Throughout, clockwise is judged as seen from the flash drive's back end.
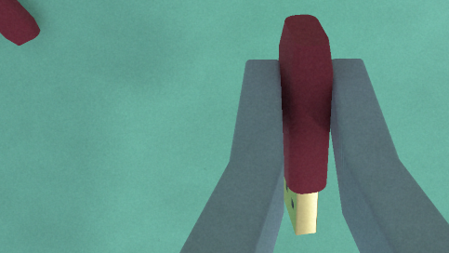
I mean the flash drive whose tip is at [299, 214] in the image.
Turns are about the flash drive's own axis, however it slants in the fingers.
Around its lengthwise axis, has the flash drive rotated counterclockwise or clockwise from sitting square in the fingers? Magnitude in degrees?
counterclockwise, 11 deg
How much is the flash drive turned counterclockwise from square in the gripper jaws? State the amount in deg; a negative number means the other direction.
11
